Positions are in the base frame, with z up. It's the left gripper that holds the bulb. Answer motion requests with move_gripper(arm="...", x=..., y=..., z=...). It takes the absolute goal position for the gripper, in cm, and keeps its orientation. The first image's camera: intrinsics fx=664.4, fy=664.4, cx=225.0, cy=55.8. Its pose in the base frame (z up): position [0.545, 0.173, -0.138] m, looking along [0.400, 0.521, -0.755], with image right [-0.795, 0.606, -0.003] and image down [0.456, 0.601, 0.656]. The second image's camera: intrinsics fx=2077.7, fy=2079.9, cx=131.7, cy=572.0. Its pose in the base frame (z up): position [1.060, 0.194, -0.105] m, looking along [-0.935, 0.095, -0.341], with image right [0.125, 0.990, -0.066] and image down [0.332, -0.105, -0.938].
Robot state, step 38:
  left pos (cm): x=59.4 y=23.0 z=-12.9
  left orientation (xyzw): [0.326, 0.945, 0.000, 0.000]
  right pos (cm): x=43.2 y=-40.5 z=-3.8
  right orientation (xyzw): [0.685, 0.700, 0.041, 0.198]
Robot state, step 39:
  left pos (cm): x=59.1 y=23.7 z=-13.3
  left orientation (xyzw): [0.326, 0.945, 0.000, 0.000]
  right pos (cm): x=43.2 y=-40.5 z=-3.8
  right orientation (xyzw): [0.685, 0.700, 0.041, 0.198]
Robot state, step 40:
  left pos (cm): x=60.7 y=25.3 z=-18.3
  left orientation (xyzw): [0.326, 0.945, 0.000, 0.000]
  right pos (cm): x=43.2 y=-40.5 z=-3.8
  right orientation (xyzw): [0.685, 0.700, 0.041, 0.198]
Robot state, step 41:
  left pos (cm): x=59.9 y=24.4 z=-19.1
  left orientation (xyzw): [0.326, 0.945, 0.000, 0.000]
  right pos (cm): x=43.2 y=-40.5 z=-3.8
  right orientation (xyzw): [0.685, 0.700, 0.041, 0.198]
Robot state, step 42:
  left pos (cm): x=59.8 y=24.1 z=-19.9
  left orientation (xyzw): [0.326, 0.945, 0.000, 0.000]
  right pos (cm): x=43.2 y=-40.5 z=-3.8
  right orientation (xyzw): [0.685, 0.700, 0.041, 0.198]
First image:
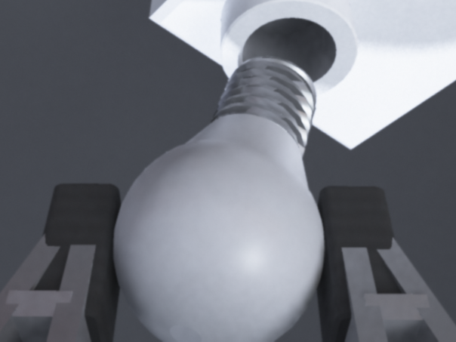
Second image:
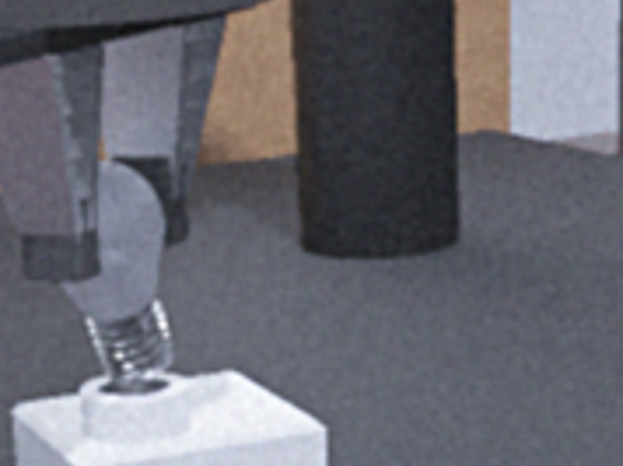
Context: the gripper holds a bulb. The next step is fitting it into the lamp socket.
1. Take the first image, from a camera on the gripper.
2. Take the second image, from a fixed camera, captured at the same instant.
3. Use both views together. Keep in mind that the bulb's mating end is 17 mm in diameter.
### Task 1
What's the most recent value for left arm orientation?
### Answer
[0.326, 0.945, 0.000, 0.000]
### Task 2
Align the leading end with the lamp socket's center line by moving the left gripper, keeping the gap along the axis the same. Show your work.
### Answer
Now at x=59.8 y=24.1 z=-19.9
Move by x=-0.5 y=-0.1 z=0.0
x: 59.8 - 0.5 = 59.3
y: 24.1 - 0.1 = 24.0
z: -19.9 + 0.0 = -19.9
So: move_gripper(arm="left", x=59.3, y=24.0, z=-19.9)
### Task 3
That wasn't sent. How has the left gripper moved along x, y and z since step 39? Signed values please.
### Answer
x=0.7 y=0.4 z=-6.6
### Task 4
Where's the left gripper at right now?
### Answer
x=59.8 y=24.1 z=-19.9
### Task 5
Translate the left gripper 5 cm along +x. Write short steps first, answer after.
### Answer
Now at x=59.8 y=24.1 z=-19.9
Move by x=5.0 y=0.0 z=0.0
x: 59.8 + 5.0 = 64.8
y: 24.1 + 0.0 = 24.1
z: -19.9 + 0.0 = -19.9
So: move_gripper(arm="left", x=64.8, y=24.1, z=-19.9)
